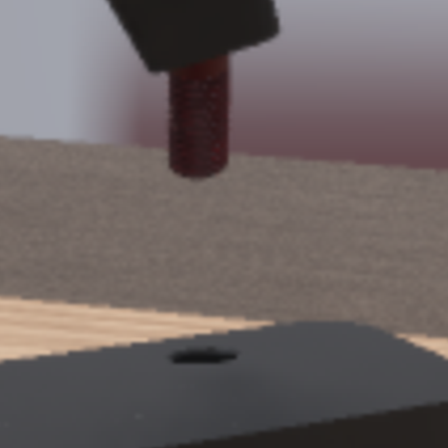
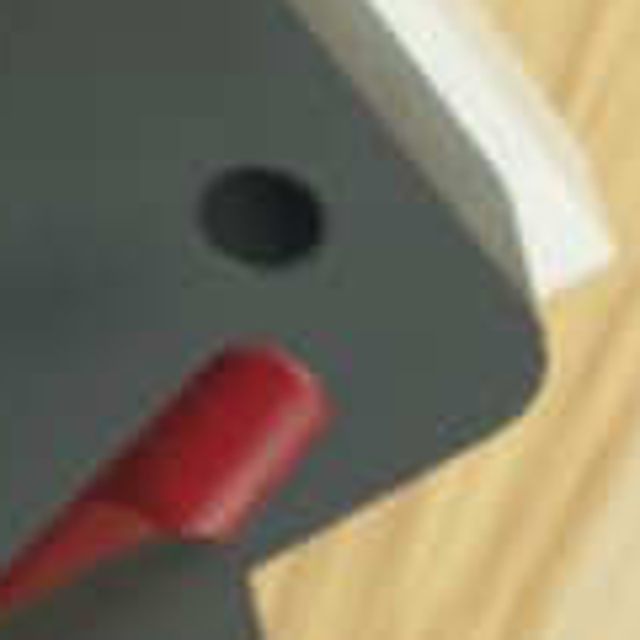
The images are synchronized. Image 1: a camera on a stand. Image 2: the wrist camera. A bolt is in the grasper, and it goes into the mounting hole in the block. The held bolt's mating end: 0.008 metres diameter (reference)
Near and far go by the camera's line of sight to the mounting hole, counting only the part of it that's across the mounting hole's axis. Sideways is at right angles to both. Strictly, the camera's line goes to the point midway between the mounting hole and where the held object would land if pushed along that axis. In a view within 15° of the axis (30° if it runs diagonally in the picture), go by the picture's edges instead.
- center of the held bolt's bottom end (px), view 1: (198, 162)
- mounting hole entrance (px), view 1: (203, 355)
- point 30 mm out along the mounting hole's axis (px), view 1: (209, 140)
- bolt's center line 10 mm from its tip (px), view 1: (198, 104)
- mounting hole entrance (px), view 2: (262, 223)
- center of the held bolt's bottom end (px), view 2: (269, 391)
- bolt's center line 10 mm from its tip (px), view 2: (187, 481)
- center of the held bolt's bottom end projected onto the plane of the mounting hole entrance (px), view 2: (267, 205)
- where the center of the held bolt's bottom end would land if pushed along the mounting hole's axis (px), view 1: (193, 355)
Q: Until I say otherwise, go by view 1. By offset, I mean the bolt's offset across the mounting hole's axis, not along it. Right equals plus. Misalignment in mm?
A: -1 mm
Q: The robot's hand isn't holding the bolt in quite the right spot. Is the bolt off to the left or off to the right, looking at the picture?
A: It's off to the left.
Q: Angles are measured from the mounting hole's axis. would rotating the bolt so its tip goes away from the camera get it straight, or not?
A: no
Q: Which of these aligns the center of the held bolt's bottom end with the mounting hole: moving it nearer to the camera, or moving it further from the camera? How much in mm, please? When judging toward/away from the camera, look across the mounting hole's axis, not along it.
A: 1 mm nearer
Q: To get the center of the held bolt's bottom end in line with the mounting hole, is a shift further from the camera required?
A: no
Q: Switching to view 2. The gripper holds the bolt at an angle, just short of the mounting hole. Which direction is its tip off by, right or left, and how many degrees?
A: Right, 27 degrees
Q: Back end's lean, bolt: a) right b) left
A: b
